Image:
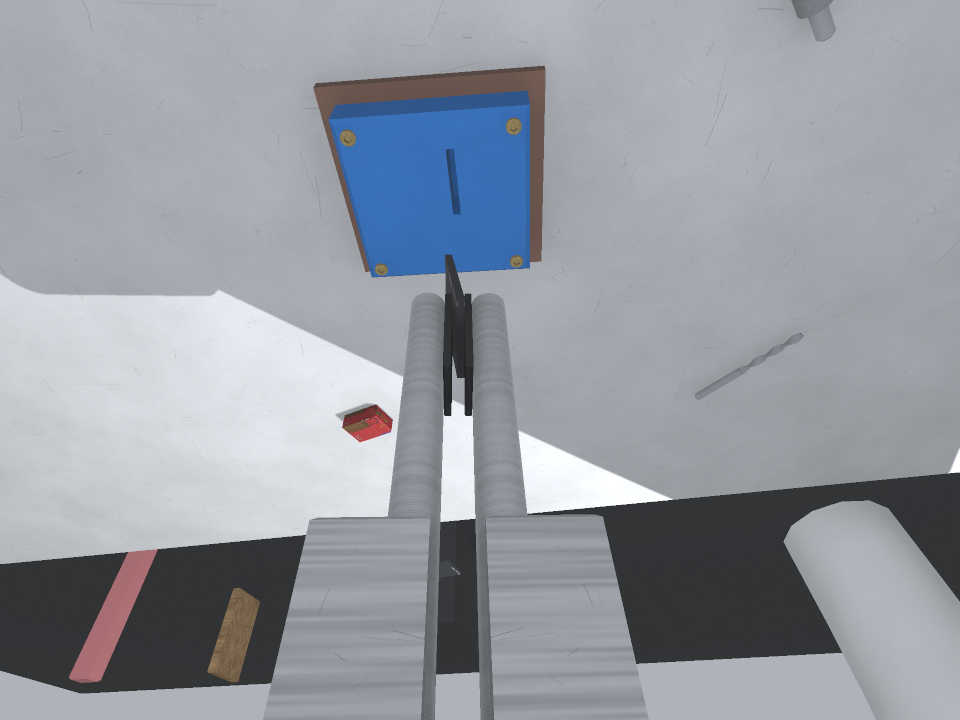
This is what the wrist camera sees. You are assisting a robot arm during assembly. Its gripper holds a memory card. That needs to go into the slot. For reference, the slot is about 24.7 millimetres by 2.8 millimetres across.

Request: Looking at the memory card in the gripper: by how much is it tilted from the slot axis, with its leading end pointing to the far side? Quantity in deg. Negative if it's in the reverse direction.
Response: 15

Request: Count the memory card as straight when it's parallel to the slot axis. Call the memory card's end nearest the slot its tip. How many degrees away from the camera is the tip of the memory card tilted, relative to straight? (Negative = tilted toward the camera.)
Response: 15°

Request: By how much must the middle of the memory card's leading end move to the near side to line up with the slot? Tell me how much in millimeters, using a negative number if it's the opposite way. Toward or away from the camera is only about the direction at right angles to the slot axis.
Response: 14

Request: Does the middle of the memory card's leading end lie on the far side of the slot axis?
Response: Yes

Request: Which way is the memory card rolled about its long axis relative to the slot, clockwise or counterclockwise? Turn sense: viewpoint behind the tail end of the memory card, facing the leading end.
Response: Clockwise

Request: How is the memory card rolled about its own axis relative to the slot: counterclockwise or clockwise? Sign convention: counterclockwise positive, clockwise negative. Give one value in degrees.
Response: -6

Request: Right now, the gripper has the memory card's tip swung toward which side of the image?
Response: Left

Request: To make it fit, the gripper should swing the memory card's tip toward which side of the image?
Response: Right

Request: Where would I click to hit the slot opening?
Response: [453, 183]

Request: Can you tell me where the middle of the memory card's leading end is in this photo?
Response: [448, 290]

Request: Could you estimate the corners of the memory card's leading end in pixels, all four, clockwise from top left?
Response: [444, 254], [451, 254], [452, 324], [446, 324]

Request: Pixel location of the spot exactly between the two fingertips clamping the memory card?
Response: [458, 319]

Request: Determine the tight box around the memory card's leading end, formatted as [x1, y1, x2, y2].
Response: [444, 254, 452, 324]

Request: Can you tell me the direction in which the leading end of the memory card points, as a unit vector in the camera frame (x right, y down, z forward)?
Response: [-0.15, -0.53, 0.84]

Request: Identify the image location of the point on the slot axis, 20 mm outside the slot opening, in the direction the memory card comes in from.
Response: [451, 213]

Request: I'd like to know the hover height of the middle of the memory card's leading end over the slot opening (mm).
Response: 43 mm

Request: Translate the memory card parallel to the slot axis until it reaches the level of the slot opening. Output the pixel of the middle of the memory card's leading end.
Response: [453, 217]
